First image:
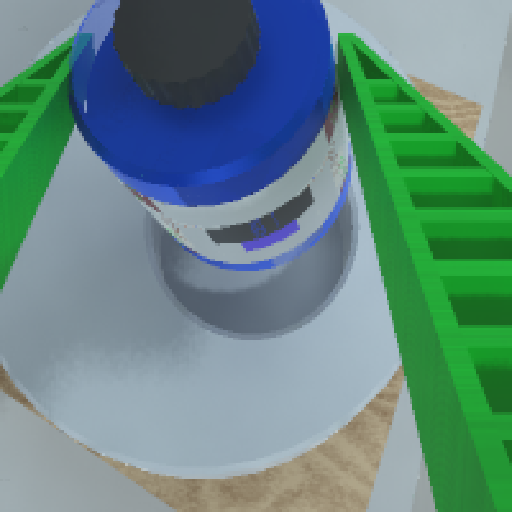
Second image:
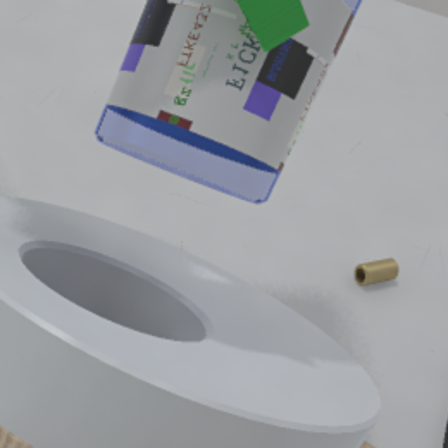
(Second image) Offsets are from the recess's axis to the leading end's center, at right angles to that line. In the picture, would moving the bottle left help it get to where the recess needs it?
Yes

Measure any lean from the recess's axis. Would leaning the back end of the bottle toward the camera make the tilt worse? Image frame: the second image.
No

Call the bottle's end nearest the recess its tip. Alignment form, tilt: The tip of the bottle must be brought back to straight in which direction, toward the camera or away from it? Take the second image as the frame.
The tip must be brought back 10° away from the camera.

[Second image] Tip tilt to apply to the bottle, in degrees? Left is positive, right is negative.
+2°
